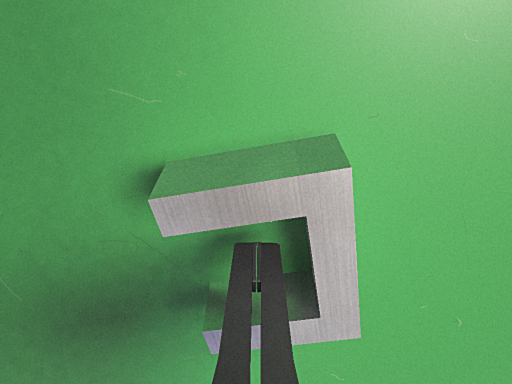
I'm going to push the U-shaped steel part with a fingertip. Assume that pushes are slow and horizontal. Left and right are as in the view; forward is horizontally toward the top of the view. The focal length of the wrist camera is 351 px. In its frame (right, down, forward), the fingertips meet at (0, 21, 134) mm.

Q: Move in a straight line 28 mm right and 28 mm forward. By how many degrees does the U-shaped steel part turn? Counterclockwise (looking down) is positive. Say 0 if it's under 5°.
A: -14
